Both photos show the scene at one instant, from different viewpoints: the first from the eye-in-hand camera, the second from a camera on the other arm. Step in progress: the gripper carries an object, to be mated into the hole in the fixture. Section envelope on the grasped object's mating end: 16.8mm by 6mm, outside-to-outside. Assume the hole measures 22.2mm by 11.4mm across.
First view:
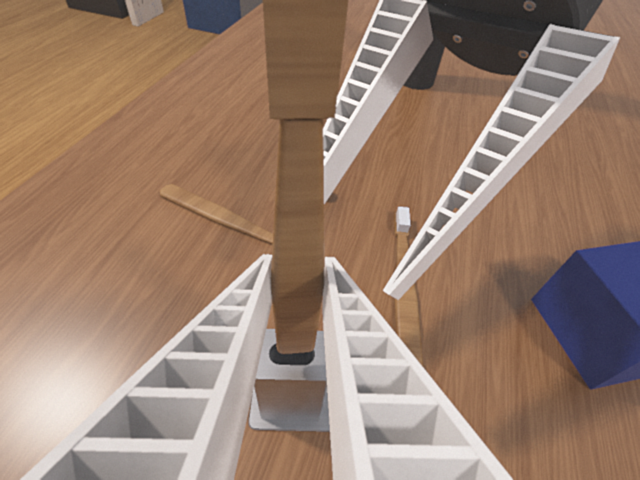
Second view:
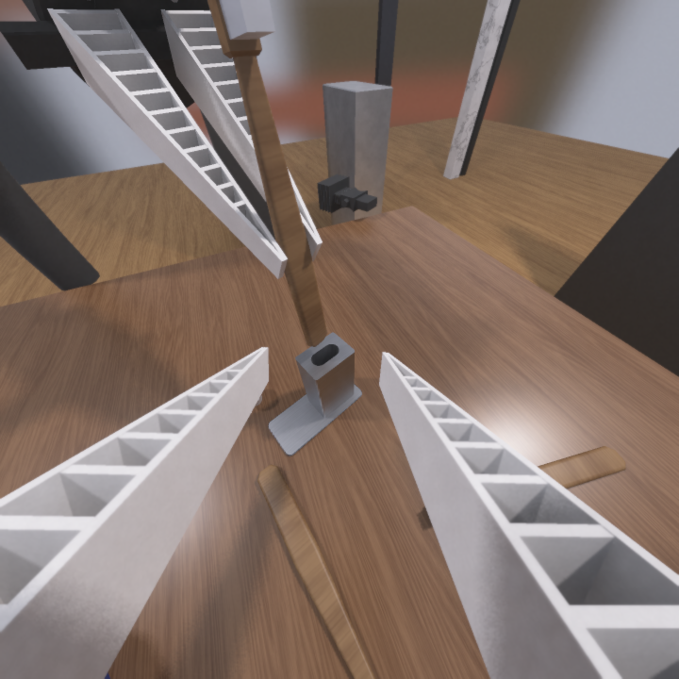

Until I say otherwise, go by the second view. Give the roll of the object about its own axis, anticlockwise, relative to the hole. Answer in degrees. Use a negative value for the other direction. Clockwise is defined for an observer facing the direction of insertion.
7

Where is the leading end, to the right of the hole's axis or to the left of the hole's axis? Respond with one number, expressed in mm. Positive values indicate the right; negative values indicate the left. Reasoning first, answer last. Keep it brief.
Leading end at [318, 342], hole at [325, 354]
Gap along the axis ≈ 12.7 mm
Pushed straight in, it lands at [320, 353]
Its miss has a component of 4.8 px to the left
Scale that way ≈ 1.42 px/mm
Offset = 4.8 / 1.42 = 3.4 mm
=> -3.4

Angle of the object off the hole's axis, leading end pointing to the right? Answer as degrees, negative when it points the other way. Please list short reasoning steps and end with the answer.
Leading end at [318, 342]
50 mm back along its center line: [301, 276]
If it were straight, that would be at [307, 280]
The difference has a component of 5.8 px to the left
At about 1.97 px/mm, that's 5.8 / 1.97 = 2.9 mm
Its top leans asin(2.9 / 50) = 3° that way, so its leading end points to the right
=> 3

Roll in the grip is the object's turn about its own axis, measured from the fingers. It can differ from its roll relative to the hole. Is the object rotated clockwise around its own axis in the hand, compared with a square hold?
No

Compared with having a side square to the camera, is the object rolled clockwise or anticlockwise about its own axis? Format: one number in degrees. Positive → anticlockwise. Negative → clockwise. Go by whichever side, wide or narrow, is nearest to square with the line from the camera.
33

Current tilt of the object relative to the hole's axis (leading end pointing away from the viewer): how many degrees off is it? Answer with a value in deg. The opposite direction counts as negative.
-5

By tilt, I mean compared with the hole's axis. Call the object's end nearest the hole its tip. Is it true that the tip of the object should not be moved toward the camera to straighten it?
Yes

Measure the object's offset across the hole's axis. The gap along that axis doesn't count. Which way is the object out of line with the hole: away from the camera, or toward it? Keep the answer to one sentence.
It is out of line away from the camera.

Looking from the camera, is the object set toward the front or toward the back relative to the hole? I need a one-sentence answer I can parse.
It is set toward the back.
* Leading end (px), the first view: [296, 348]
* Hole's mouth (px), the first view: [291, 353]
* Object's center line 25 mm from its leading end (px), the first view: [296, 328]
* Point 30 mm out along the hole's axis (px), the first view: [292, 323]
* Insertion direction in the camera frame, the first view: [-0.06, 0.65, 0.76]
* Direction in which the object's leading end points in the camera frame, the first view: [-0.06, 0.56, 0.82]
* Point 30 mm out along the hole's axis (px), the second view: [321, 325]
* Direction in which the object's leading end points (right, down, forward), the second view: [0.11, 0.69, 0.72]
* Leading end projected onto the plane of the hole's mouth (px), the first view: [295, 360]

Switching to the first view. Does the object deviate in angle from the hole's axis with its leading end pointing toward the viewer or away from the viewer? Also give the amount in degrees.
6° away

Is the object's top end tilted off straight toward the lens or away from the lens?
Toward the lens, 6 degrees.
